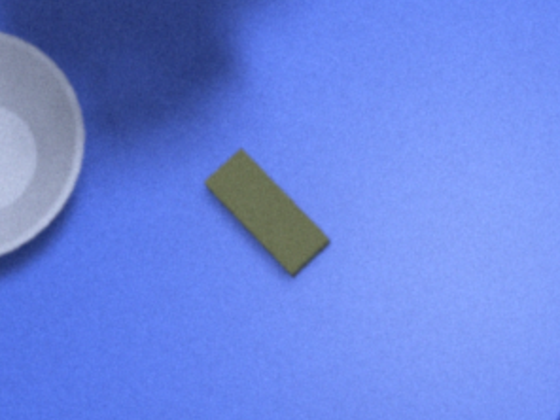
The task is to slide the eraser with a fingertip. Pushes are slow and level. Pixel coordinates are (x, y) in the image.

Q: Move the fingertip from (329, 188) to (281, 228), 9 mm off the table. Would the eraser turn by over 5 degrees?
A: Yes
